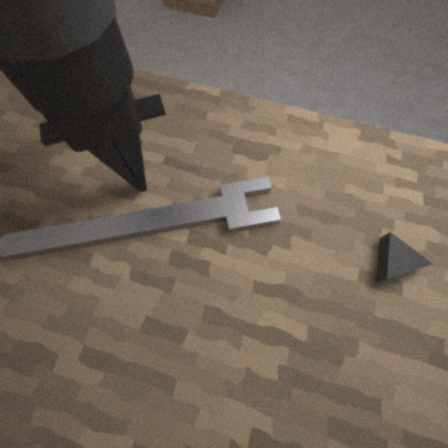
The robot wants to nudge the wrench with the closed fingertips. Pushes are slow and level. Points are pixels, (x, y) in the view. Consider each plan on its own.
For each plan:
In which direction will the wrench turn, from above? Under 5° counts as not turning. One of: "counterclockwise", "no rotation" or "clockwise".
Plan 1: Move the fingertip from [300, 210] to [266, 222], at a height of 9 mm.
no rotation
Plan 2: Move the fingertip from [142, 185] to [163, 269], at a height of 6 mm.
counterclockwise
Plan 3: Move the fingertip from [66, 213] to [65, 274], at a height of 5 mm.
counterclockwise
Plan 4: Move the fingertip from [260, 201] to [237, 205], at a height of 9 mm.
no rotation
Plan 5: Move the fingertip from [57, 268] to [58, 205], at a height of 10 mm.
clockwise
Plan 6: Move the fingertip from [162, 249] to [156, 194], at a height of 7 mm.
counterclockwise
